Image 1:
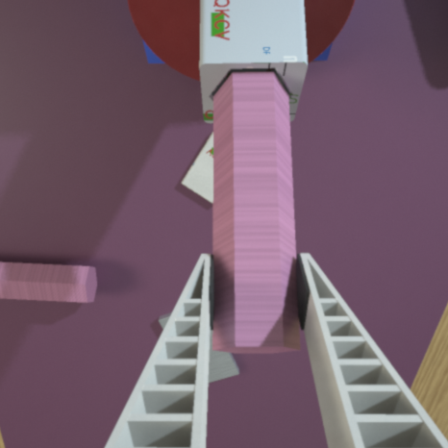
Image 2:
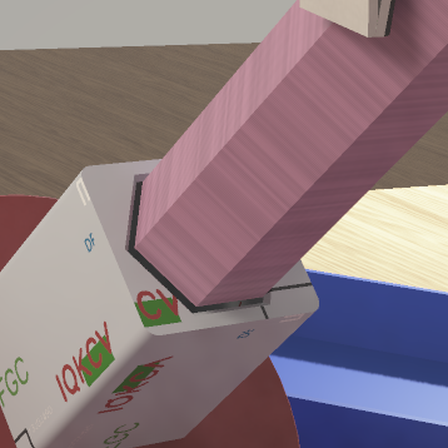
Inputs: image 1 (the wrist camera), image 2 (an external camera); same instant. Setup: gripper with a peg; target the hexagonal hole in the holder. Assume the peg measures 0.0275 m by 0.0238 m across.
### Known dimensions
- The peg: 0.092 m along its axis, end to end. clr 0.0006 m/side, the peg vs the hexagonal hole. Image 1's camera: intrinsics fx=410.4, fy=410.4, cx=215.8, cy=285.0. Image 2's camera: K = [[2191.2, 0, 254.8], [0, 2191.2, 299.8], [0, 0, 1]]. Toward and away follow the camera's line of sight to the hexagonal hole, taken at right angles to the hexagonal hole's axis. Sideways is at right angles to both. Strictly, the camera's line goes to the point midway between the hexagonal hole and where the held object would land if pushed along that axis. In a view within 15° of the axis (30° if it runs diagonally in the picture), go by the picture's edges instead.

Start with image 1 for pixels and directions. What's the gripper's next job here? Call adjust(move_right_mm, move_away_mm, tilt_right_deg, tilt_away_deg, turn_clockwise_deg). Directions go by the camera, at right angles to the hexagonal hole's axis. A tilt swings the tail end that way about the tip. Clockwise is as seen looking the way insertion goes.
adjust(0.0, 0.0, 0, 0, 0)
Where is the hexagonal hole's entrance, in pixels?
[251, 95]
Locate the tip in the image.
[251, 96]
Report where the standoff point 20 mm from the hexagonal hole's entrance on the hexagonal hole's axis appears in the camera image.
[252, 144]
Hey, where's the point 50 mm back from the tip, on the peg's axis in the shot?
[253, 223]
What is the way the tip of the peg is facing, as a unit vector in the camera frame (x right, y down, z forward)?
[0.00, -0.97, 0.24]
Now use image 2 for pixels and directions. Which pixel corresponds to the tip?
[202, 239]
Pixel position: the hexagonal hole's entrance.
[202, 239]
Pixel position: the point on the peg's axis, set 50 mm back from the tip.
[359, 68]
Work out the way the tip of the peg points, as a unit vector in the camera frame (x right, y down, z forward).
[-0.48, 0.49, 0.73]
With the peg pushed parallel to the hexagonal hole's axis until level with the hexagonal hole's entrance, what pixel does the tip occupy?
[202, 239]
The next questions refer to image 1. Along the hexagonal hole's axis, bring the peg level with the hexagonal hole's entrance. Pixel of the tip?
[251, 95]
